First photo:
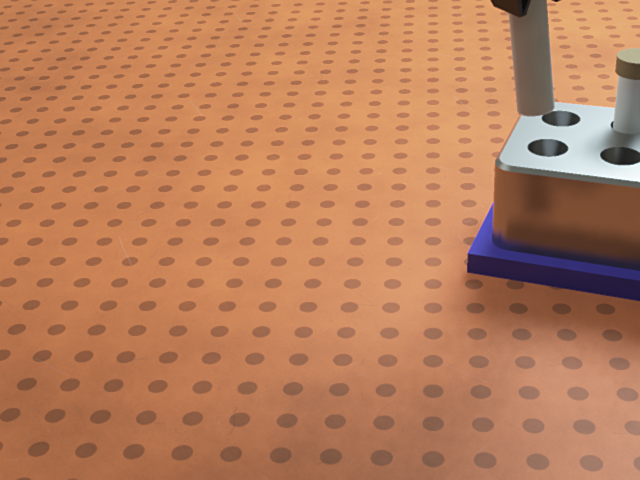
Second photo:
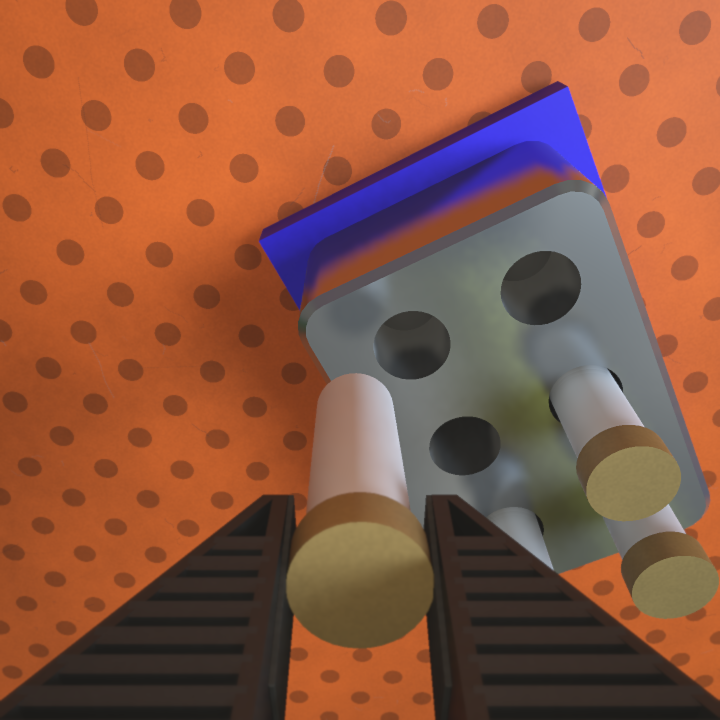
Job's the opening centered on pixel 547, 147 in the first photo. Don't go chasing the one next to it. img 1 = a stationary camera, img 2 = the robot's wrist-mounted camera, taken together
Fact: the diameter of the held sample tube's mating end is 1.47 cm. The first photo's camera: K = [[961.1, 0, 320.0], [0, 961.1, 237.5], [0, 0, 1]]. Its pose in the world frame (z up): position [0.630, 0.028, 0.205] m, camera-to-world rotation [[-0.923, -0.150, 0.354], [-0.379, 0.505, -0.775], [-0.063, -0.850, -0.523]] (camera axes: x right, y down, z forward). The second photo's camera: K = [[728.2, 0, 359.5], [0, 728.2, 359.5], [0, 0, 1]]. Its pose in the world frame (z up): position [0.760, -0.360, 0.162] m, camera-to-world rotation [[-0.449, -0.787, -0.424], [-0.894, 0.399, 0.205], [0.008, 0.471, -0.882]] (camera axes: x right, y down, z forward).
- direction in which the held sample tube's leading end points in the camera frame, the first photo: [0.17, 0.90, 0.40]
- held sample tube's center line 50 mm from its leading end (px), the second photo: (359, 553)
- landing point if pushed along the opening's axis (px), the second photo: (354, 355)
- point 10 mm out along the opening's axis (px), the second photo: (415, 368)
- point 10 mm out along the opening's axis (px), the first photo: (549, 125)
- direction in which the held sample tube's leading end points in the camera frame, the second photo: [-0.02, -0.31, 0.95]

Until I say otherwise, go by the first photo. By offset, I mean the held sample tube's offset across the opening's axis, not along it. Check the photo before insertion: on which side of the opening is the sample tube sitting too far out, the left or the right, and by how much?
The left, 5.6 mm

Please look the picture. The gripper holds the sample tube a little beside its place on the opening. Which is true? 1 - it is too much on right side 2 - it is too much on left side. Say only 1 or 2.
2

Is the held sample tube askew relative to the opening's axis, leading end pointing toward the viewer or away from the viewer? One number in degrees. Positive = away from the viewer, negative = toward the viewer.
-6

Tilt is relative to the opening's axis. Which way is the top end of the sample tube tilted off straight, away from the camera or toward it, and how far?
Away from the camera, 6 degrees
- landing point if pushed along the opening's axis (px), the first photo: (533, 159)
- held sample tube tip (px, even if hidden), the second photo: (355, 407)
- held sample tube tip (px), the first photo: (536, 111)

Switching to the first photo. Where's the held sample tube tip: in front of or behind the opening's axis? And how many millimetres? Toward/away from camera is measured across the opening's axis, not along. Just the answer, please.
in front, 11.4 mm

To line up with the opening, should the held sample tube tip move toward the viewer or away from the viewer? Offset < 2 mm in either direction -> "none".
away

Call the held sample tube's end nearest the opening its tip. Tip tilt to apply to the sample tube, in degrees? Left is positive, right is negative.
+8°
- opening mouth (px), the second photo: (412, 346)
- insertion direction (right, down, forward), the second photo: [-0.01, -0.47, 0.88]

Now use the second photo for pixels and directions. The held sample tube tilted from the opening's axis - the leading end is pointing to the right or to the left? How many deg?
left, 1 deg

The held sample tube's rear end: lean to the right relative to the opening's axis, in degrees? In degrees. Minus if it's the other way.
1
